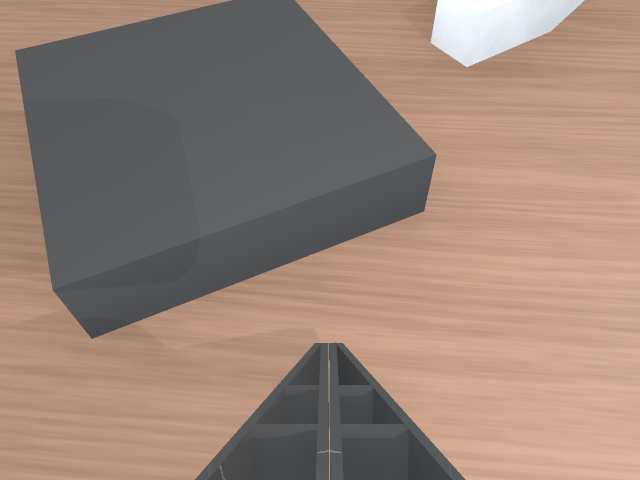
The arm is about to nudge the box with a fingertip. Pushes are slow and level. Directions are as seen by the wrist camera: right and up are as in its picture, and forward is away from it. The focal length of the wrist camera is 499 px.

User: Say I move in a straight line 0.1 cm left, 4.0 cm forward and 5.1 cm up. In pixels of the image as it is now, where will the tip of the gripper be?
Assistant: (322, 187)

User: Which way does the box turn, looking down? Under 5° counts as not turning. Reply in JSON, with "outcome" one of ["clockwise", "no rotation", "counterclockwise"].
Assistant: {"outcome": "counterclockwise"}
